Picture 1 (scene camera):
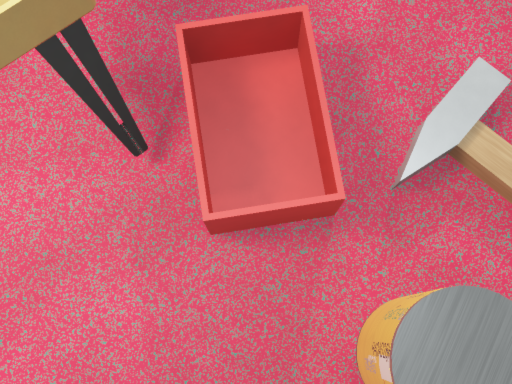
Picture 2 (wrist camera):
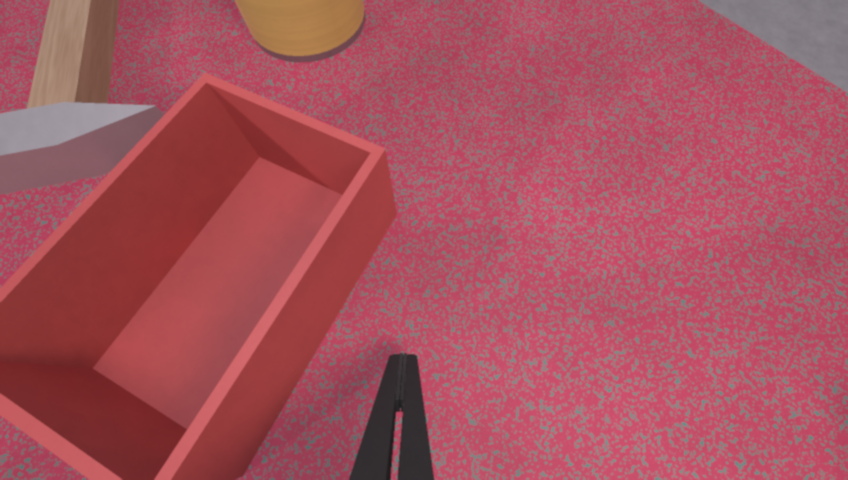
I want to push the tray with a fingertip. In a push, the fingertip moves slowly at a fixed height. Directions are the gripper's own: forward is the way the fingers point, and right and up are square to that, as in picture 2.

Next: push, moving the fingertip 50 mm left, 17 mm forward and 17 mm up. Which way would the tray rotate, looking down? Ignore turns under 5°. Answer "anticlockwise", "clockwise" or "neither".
neither
